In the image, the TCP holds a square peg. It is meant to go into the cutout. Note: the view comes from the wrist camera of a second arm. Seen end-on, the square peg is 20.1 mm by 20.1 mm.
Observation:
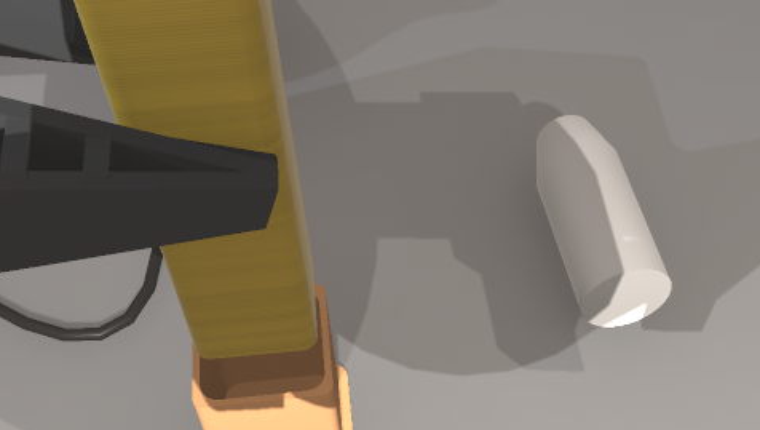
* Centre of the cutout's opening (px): (260, 343)
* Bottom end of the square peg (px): (255, 304)
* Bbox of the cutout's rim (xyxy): [199, 288, 326, 401]
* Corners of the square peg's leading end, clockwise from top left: (196, 262), (312, 252), (318, 348), (195, 360)
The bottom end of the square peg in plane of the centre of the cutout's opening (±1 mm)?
No
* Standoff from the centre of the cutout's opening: 11 mm
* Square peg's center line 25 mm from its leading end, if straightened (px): (231, 203)
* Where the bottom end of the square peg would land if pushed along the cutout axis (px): (264, 343)
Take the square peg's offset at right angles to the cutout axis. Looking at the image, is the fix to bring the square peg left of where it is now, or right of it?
The fix is to bring it left.
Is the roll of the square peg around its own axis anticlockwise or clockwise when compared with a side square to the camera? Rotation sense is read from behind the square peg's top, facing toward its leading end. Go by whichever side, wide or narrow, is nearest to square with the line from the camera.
Clockwise
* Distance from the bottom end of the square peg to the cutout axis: 1 mm
